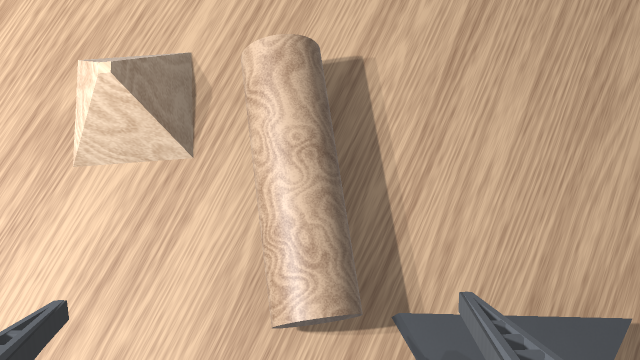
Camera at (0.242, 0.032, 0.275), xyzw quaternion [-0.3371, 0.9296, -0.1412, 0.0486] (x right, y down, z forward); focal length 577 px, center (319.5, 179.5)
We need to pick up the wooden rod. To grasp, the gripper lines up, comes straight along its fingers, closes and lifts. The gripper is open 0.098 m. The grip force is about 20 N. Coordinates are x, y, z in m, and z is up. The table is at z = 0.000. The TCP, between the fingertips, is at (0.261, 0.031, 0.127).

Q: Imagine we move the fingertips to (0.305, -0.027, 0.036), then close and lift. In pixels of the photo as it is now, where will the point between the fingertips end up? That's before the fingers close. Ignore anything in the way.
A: (292, 154)

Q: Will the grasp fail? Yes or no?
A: Yes
